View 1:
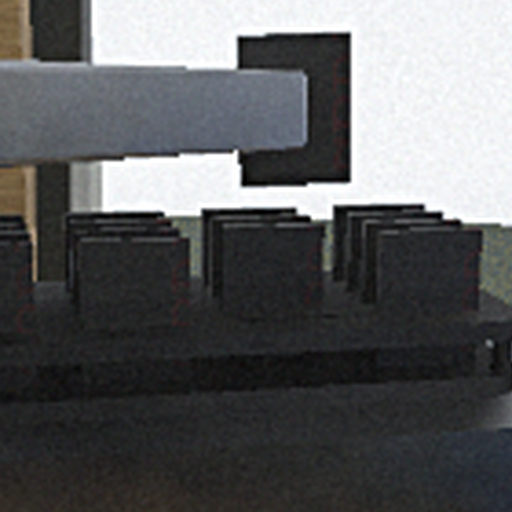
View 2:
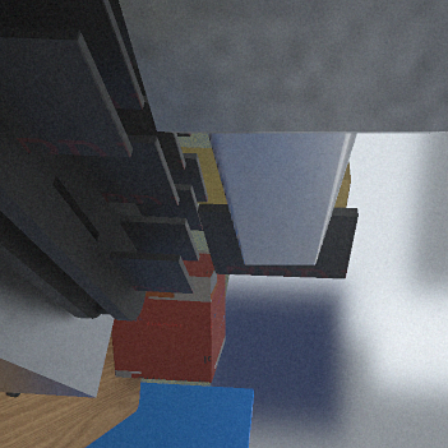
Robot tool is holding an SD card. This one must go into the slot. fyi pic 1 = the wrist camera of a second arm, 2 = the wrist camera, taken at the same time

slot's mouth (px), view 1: (284,318)
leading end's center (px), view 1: (295,185)
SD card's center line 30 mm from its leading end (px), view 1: (293,42)
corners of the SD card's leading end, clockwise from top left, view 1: (239,187), (350,182), (351,183), (240,188)
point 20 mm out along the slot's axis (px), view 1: (286,230)
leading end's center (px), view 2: (208,242)
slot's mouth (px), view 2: (78,211)
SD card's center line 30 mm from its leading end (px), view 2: (342,246)
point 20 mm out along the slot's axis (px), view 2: (163,215)
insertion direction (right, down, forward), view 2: [-1.00, -0.05, 0.03]
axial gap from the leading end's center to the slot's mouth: 31 mm
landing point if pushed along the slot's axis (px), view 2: (71,235)
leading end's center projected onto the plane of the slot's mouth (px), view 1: (292,325)
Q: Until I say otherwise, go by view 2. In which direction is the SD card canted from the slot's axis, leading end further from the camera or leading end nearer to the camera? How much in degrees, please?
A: further, 2°
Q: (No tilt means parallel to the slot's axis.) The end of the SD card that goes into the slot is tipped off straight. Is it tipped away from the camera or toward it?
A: away
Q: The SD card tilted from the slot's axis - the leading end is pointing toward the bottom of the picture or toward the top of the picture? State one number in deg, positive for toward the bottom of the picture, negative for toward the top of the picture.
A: 1
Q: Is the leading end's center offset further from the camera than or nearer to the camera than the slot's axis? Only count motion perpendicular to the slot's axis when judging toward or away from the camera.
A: nearer
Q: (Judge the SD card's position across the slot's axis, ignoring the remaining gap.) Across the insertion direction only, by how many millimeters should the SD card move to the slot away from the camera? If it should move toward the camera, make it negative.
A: +3 mm
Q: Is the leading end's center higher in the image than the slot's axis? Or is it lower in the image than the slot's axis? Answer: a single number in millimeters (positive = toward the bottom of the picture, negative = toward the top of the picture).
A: 5
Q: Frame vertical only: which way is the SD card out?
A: Toward the bottom
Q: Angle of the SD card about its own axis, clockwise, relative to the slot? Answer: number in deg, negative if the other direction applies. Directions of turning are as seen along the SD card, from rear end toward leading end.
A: 7
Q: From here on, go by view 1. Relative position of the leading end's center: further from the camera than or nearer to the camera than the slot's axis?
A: nearer
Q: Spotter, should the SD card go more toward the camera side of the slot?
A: No
